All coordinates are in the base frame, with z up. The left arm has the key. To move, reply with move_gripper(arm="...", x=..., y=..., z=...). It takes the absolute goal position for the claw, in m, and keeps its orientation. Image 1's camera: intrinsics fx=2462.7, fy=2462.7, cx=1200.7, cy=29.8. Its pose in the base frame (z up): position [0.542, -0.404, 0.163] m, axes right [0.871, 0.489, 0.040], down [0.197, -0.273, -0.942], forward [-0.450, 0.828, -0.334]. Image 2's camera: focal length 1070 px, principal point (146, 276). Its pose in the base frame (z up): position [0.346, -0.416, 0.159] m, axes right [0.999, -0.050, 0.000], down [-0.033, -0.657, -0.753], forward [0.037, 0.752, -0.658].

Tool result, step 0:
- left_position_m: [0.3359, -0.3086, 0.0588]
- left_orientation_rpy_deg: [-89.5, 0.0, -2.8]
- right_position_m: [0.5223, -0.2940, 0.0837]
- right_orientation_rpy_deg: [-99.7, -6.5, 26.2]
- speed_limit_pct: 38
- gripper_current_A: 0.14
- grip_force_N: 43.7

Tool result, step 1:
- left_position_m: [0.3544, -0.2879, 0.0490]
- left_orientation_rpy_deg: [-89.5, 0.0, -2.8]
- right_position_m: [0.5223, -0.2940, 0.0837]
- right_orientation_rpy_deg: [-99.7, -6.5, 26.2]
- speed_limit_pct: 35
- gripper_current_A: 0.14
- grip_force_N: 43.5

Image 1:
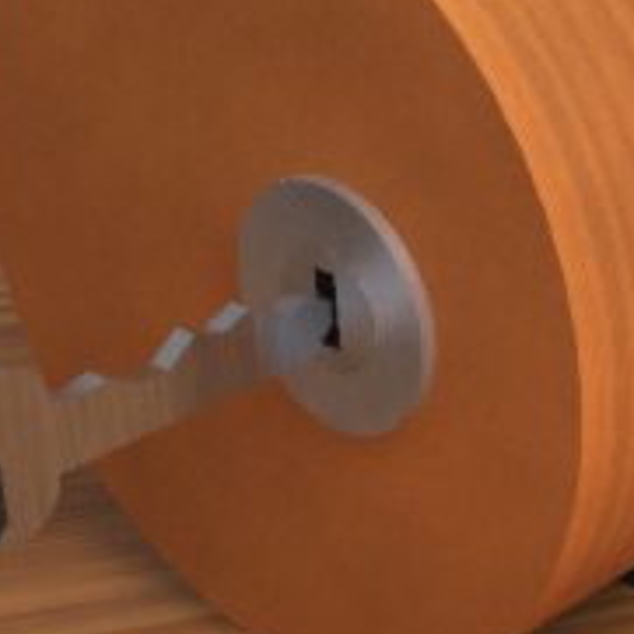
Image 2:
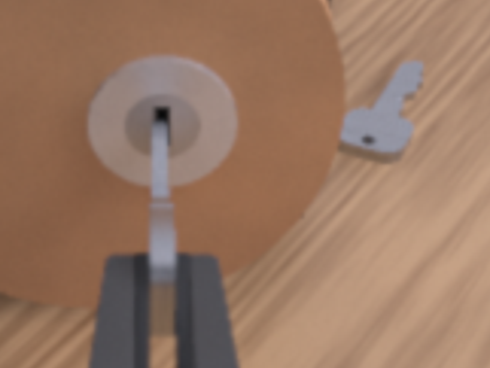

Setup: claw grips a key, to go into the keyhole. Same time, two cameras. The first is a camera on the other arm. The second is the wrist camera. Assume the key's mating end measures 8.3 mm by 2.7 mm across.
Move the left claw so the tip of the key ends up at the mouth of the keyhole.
move_gripper(arm="left", x=0.3550, y=-0.2878, z=0.0490)
